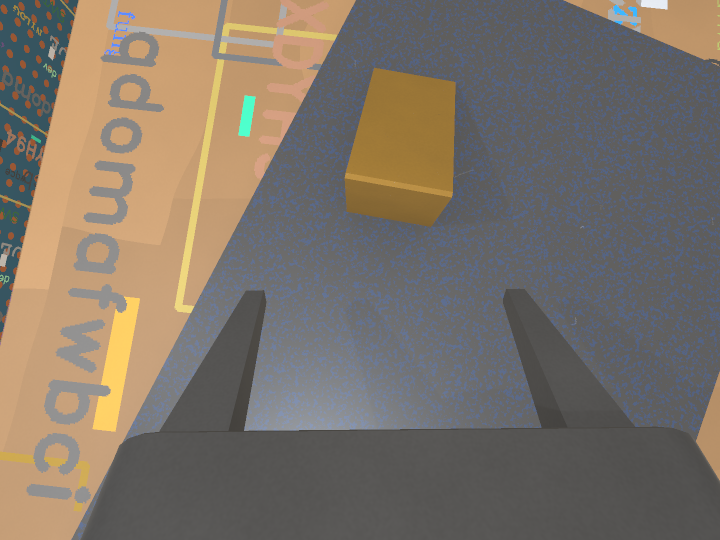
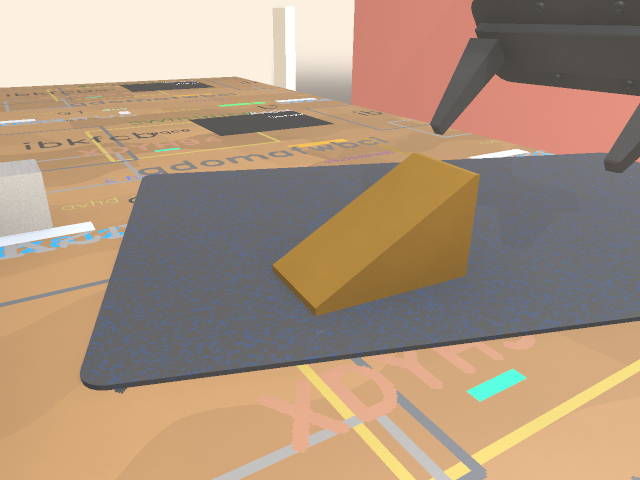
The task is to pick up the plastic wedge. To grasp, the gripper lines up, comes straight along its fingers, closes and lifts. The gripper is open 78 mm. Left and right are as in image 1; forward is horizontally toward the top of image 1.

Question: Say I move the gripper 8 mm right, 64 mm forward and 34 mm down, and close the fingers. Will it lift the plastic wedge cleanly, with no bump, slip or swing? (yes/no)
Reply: yes

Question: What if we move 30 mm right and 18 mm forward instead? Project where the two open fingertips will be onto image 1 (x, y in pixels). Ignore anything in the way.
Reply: (356, 241) and (590, 239)

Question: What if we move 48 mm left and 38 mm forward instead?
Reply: (126, 181) and (358, 181)
